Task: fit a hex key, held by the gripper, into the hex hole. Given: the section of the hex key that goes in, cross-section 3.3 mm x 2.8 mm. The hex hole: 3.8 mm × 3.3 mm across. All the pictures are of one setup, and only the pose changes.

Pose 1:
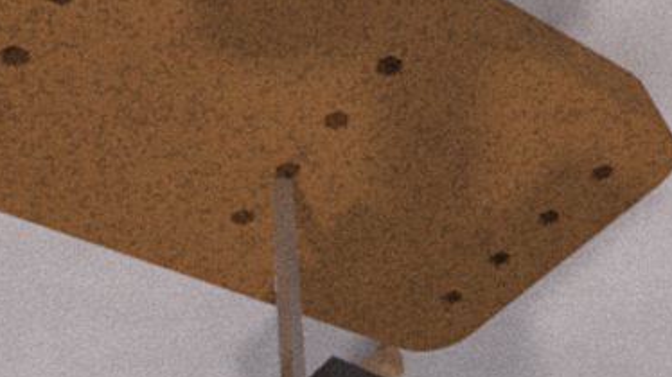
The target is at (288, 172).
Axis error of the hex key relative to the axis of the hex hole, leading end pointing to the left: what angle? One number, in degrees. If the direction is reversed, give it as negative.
-1

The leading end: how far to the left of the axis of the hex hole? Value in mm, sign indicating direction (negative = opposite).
1.1

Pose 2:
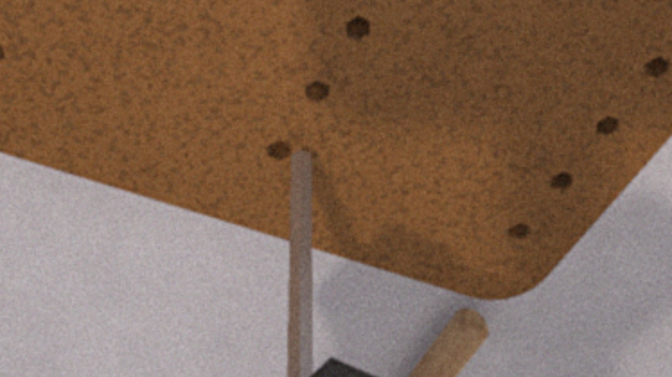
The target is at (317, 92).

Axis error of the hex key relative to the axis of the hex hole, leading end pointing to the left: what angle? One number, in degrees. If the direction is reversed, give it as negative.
-4

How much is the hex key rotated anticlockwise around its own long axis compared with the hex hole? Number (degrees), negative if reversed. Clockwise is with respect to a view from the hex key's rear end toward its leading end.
-1

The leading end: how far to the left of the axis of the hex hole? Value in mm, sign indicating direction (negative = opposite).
3.4

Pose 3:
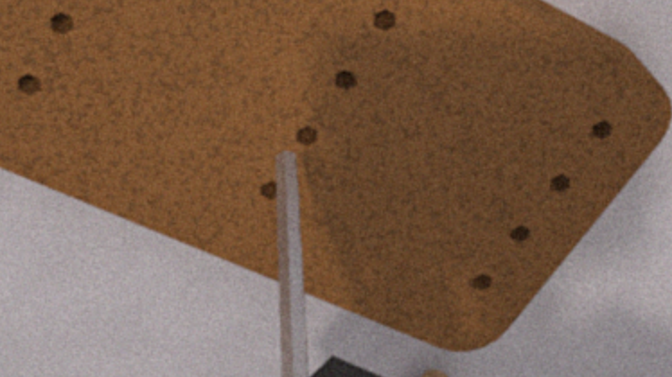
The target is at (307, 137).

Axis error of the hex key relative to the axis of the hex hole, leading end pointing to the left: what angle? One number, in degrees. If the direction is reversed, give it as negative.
-2

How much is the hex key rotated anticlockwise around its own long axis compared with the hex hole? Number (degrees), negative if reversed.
8

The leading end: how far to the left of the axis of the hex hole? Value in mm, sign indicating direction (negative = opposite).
3.5

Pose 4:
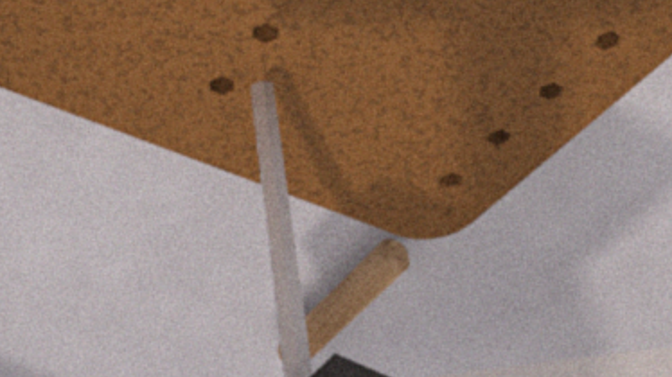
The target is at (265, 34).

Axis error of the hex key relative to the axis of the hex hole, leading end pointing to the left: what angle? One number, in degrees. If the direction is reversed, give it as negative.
5

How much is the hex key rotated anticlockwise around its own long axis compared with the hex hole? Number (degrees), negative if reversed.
0

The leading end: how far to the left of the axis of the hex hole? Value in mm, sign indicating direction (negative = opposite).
0.7

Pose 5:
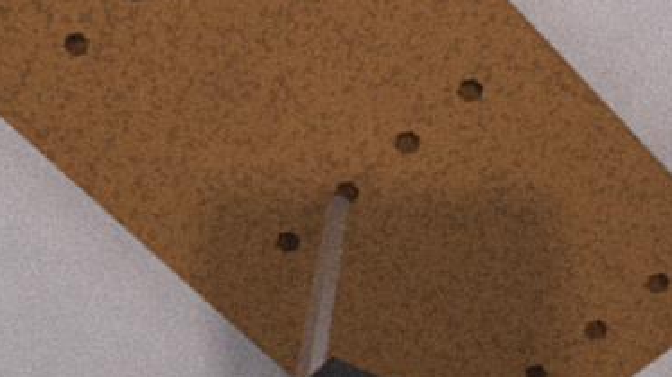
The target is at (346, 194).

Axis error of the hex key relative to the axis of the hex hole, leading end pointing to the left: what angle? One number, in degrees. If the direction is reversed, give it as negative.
-7

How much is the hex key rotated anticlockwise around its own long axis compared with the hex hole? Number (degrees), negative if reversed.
13

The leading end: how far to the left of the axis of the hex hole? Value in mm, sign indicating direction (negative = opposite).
1.3

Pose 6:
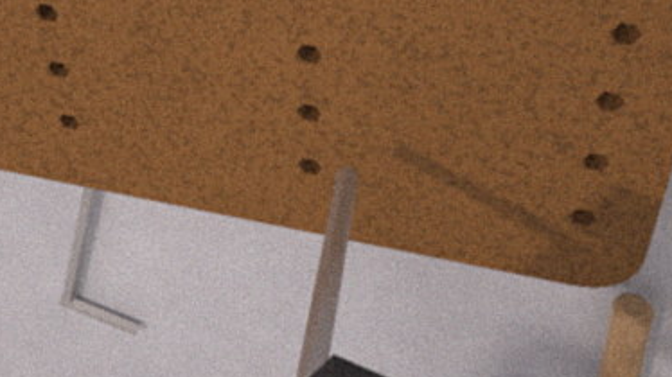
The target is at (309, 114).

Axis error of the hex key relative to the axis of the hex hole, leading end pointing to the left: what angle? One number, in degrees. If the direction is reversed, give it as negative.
3

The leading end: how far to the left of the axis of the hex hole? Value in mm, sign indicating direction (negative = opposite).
-8.2

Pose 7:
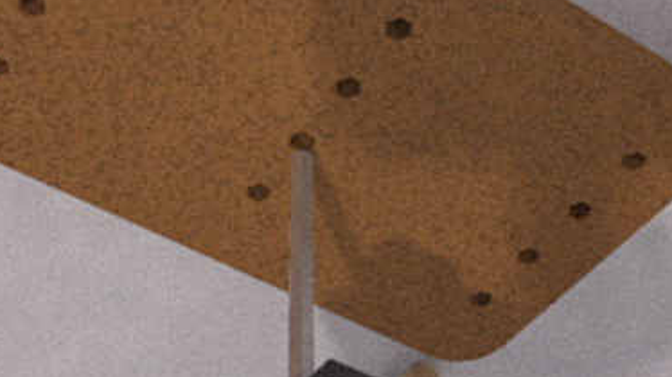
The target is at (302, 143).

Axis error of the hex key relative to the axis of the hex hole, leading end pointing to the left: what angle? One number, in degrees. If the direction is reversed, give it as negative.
0

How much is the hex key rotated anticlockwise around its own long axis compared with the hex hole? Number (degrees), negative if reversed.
0

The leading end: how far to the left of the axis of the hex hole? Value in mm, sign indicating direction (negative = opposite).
0.0
